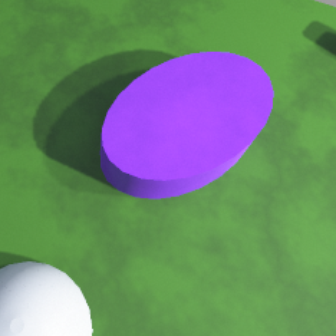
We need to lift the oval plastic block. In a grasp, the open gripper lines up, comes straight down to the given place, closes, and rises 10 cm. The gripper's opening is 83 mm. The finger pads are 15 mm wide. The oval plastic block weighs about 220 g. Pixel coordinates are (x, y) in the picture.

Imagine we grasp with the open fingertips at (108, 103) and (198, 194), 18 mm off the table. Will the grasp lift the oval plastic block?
Yes.
